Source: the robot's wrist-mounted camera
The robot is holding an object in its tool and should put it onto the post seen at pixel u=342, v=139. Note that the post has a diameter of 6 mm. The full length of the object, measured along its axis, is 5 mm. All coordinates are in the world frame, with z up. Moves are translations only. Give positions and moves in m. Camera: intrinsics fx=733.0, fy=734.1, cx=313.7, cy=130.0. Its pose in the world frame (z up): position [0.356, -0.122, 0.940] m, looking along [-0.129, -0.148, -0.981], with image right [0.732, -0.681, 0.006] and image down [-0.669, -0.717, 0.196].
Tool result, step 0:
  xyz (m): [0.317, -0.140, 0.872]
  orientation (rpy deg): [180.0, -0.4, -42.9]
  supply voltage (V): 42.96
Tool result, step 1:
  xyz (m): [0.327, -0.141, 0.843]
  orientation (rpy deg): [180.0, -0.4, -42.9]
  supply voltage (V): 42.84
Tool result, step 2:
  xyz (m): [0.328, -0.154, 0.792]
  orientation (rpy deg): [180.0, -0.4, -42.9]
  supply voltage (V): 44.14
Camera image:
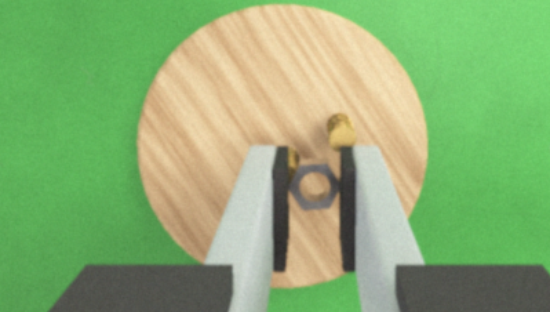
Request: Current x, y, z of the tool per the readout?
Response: [0.328, -0.154, 0.792]

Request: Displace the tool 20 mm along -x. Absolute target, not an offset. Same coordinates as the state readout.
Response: [0.308, -0.154, 0.792]

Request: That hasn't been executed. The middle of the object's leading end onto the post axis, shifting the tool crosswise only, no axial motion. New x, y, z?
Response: [0.338, -0.152, 0.792]

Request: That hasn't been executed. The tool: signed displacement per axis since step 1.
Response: [0.001, -0.013, -0.051]
